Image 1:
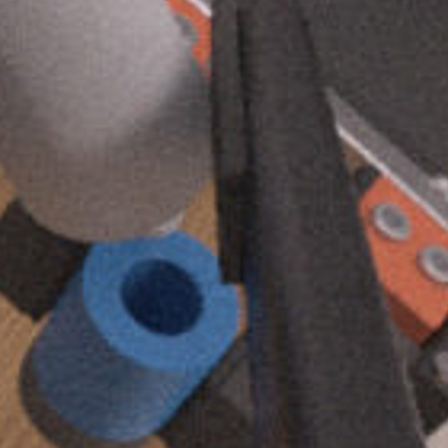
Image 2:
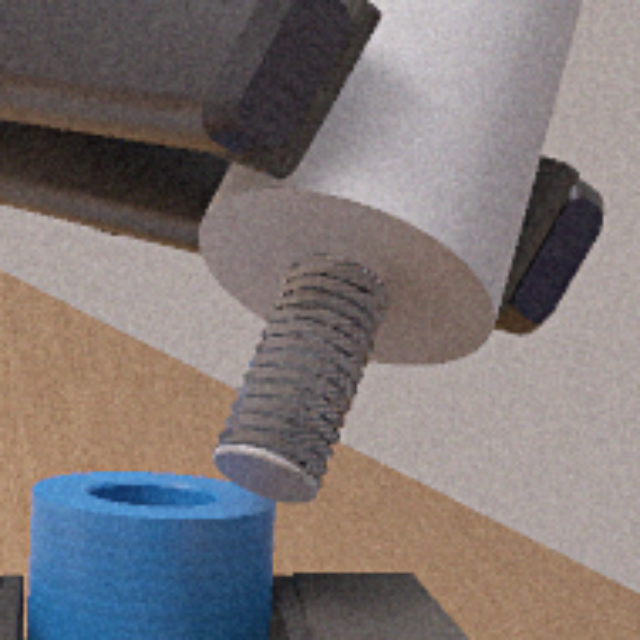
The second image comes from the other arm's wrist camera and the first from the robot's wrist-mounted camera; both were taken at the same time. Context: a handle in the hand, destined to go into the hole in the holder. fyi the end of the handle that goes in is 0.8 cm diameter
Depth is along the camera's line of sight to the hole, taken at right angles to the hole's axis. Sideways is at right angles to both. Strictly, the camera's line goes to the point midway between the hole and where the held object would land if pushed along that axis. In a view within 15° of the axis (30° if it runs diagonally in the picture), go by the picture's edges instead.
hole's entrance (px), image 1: [162, 295]
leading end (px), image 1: [152, 207]
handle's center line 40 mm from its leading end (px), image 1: [47, 23]
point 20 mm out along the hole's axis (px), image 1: [233, 199]
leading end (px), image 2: [262, 478]
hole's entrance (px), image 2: [153, 493]
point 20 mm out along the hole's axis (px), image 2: [165, 224]
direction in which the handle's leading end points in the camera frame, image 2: [-0.41, 0.82, -0.39]
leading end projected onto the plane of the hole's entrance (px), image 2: [260, 514]
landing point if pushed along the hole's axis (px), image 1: [144, 219]

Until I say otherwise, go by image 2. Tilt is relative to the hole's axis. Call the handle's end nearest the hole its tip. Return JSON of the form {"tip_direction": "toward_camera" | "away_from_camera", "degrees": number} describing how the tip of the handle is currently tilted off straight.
{"tip_direction": "toward_camera", "degrees": 30}

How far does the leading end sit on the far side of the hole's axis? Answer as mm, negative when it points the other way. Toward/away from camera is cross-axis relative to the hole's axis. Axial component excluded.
-5

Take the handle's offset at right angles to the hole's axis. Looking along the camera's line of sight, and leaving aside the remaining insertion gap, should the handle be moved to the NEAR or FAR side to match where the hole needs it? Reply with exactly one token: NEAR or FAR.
FAR

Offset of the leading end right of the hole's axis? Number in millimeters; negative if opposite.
8

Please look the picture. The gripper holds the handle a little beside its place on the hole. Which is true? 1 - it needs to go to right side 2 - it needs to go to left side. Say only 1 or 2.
2

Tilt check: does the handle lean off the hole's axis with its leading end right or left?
left
